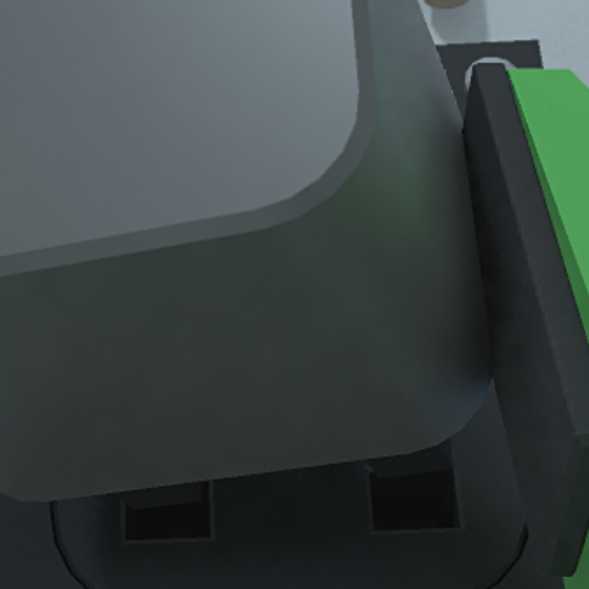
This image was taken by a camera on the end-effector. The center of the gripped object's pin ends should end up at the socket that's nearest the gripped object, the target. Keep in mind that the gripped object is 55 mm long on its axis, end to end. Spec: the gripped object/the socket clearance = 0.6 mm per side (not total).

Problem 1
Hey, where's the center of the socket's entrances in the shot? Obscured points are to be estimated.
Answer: (284,400)

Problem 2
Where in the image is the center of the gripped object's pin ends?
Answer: (284,366)

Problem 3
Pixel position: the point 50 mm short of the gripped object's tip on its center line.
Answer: (57,63)

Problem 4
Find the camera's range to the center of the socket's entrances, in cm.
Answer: 14.2 cm

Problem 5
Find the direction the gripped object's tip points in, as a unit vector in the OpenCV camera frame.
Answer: [0.34, 0.52, 0.78]

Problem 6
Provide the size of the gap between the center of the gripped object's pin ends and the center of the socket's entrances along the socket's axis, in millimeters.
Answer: 5.3 mm

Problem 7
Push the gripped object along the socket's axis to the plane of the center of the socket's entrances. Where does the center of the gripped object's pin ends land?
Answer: (284,385)

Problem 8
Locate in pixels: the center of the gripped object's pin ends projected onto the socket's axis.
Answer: (284,381)

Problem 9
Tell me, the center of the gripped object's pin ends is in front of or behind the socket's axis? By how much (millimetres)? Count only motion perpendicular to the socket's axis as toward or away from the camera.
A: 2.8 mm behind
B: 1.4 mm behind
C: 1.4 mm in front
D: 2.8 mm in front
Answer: B

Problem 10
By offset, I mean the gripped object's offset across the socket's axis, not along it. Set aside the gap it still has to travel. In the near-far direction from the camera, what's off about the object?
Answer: It's too far from the camera.

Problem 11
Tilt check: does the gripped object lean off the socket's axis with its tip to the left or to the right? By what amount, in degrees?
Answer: Right, 17 deg

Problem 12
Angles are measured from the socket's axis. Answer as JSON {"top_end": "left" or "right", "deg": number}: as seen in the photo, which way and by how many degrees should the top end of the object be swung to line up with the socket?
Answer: {"top_end": "right", "deg": 17}

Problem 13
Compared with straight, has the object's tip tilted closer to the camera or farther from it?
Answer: Closer to the camera.
